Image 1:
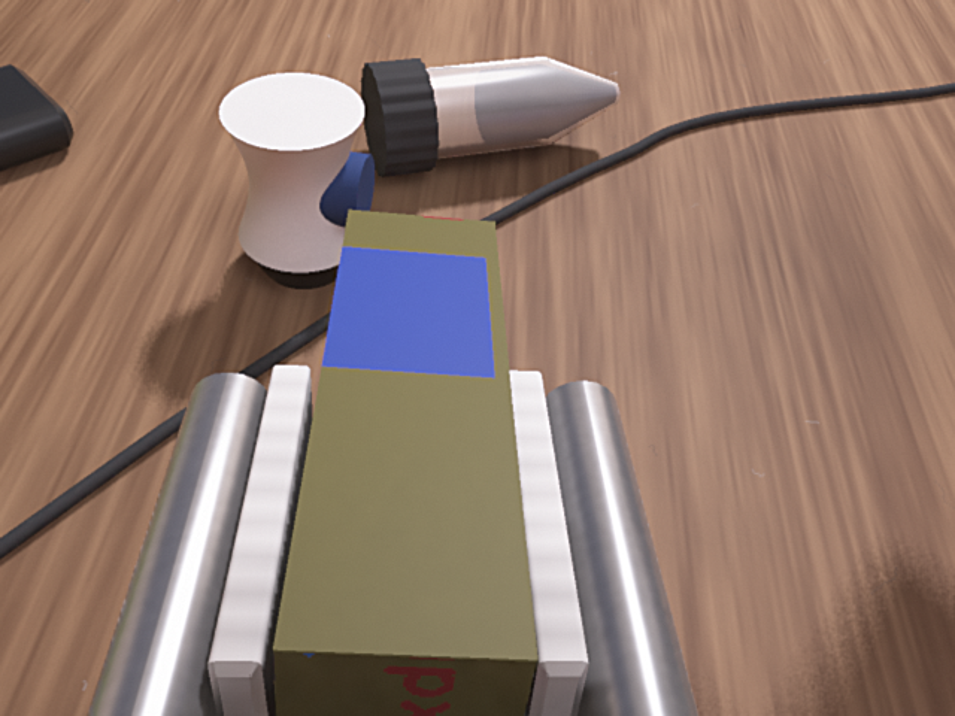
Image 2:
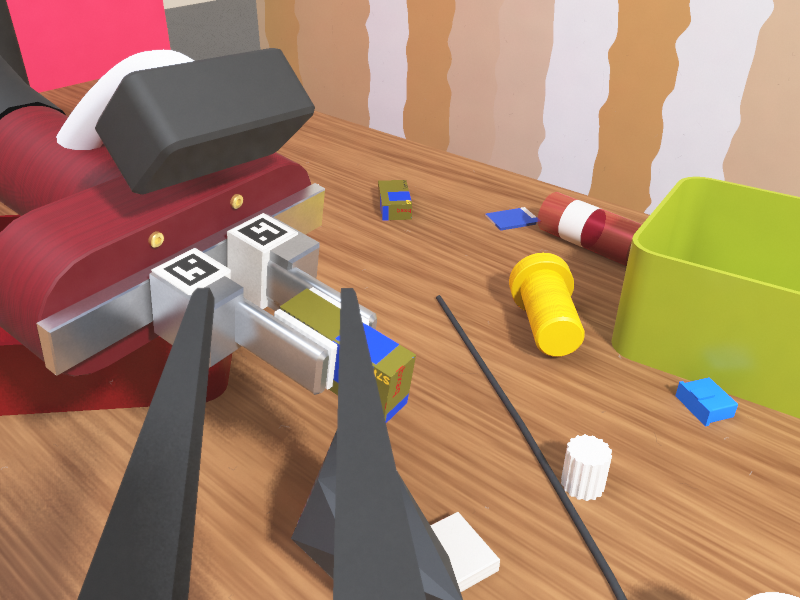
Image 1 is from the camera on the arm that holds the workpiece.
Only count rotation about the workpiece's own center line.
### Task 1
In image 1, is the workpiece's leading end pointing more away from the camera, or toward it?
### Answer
Away

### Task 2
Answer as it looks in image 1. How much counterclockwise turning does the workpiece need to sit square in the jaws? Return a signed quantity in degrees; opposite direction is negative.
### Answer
2.6
